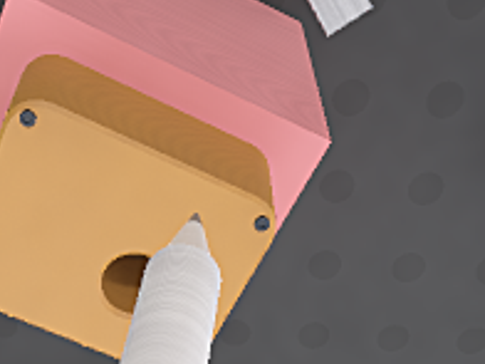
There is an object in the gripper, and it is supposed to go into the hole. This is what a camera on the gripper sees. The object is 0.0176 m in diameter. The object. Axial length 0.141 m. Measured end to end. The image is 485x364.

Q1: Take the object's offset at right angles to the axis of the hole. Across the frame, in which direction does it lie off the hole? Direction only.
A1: right
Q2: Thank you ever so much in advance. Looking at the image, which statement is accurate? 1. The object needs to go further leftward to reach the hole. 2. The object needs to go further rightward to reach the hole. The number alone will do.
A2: 1
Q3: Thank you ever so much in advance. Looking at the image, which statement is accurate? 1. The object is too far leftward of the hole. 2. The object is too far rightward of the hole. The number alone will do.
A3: 2
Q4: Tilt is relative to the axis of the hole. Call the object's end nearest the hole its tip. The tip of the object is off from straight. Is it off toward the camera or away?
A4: toward
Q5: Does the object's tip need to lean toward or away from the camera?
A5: It needs to lean away from the camera.
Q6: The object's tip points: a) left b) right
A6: b
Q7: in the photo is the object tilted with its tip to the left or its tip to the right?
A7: right
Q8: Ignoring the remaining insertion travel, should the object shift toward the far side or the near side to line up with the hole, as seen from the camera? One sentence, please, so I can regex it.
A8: It should shift toward the far side.
